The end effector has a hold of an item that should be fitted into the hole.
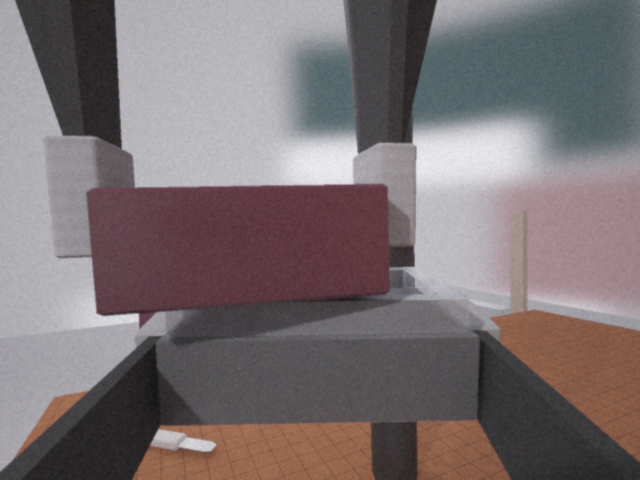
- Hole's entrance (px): [317, 281]
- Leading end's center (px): [254, 290]
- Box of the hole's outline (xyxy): [195, 269, 439, 298]
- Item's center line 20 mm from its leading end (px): [249, 193]
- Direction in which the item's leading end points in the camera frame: [0.04, 1.00, 0.07]
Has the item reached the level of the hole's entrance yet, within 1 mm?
Yes
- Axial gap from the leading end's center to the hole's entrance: 1.0 mm
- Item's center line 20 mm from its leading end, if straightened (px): [250, 193]
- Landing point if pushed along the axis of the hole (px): [254, 294]
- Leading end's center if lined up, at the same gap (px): [317, 277]
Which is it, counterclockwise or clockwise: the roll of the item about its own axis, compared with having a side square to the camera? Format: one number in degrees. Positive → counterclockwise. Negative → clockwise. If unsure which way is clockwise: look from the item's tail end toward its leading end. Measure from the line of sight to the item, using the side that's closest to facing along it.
-0.5
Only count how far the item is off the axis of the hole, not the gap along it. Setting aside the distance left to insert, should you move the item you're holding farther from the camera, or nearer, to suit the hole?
Farther
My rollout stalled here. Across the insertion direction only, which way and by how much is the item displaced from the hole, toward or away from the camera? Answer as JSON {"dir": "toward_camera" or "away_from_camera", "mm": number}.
{"dir": "toward_camera", "mm": 11.4}
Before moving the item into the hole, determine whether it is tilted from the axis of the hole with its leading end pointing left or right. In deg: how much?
Right, 1.0 degrees
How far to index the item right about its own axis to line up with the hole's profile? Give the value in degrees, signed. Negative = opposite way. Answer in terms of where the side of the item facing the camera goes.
-10.2
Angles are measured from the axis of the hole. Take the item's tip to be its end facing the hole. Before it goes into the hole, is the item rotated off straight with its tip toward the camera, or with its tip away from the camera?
It's rotated with its tip toward the camera.
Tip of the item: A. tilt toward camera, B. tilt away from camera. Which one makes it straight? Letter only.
B
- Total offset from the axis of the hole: 18.2 mm
